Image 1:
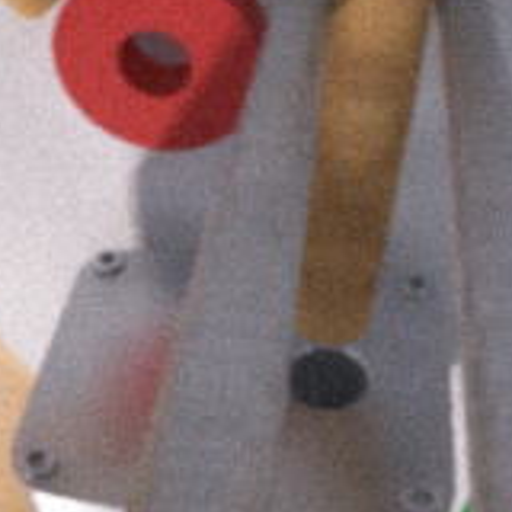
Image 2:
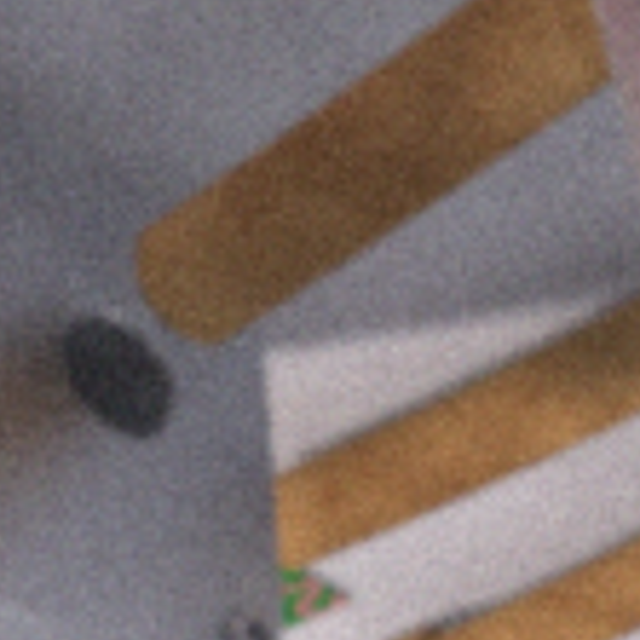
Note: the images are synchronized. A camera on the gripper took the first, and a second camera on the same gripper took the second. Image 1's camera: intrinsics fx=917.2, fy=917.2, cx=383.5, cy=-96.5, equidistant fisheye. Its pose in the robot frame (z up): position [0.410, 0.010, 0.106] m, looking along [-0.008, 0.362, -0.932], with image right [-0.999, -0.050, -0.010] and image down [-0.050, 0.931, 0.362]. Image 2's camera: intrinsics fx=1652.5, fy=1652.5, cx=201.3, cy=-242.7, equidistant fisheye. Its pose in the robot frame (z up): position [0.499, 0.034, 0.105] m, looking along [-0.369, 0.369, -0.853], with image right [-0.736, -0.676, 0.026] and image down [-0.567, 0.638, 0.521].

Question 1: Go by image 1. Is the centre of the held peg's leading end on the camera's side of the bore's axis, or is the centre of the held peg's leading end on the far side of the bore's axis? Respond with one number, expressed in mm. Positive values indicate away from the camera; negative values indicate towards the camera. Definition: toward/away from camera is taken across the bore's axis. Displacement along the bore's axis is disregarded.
5.4
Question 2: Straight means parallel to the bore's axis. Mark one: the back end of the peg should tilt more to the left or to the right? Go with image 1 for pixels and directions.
left
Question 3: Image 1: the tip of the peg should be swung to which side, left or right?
right
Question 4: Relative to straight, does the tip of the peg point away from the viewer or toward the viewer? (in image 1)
toward
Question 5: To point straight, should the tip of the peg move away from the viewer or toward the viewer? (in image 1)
away
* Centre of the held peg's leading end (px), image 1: (328, 324)
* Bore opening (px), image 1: (326, 376)
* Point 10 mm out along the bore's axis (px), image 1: (327, 338)
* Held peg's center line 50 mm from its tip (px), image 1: (372, 64)
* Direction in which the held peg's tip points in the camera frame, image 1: [-0.15, 0.94, 0.29]
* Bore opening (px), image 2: (120, 372)
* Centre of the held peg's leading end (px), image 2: (169, 294)
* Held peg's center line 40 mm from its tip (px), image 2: (500, 68)
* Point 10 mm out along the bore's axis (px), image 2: (189, 325)
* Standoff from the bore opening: 7.4 mm
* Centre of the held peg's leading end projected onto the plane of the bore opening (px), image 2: (119, 330)
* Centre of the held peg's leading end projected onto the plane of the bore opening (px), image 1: (327, 353)
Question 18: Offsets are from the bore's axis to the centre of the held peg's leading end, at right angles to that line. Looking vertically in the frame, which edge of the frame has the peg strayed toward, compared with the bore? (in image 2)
The top edge
